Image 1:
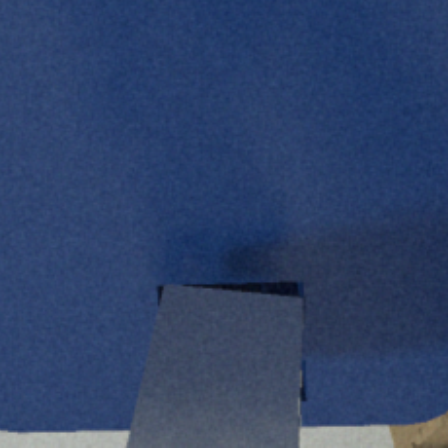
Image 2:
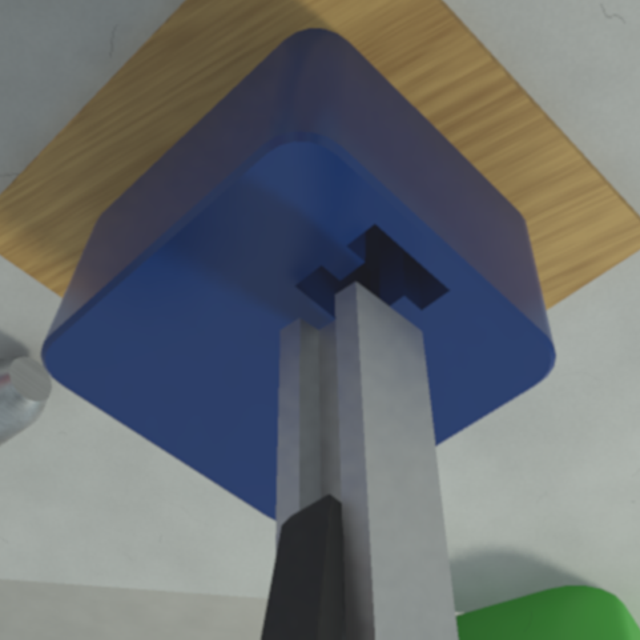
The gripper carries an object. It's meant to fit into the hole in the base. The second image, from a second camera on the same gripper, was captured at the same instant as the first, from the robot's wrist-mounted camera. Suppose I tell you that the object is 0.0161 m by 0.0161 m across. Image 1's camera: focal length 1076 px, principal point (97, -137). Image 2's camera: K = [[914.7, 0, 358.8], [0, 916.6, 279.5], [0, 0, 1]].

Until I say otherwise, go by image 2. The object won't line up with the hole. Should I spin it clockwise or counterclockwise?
Spin it 2° counterclockwise.
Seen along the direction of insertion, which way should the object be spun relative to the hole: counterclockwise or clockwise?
It should be spun counterclockwise.
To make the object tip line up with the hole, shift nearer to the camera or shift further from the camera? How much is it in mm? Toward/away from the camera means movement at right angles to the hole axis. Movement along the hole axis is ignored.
nearer, 3.5 mm
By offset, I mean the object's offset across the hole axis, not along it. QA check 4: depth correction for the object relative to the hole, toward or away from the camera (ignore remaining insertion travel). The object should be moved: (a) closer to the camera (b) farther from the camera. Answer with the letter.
a
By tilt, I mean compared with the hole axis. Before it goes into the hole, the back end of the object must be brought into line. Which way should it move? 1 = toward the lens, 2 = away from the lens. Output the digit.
1
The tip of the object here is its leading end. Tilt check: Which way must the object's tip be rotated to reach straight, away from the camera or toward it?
The tip must be rotated 9° away from the camera.
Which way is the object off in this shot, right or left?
It's off to the left.
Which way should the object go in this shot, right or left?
It should go right.
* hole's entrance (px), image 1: (232, 344)
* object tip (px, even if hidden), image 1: (233, 347)
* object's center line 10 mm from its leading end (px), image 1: (225, 407)
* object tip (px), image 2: (351, 328)
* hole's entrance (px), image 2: (372, 288)
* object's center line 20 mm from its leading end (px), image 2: (356, 432)
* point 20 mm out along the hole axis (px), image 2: (371, 372)
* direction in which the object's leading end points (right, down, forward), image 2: [-0.04, -0.72, 0.69]
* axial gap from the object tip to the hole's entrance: 6.0 mm
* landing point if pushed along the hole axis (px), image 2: (352, 304)
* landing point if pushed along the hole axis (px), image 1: (229, 312)
